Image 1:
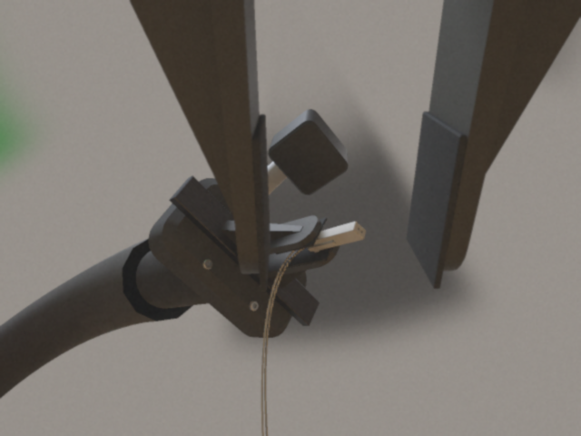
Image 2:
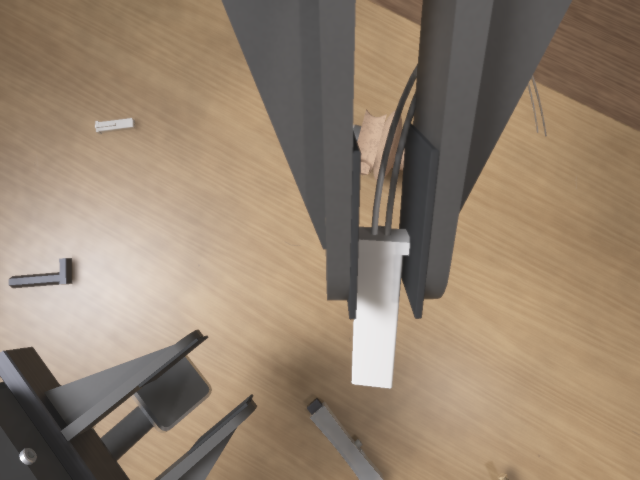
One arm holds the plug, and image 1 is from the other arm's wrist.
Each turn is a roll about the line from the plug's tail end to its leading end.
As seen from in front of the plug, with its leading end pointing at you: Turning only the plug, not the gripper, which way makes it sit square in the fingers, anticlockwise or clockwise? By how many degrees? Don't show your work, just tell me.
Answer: 9.8 degrees clockwise
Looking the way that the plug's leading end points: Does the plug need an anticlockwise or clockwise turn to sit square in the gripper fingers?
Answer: anticlockwise
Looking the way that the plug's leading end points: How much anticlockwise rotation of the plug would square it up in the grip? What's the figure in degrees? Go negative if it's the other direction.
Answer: 9.8
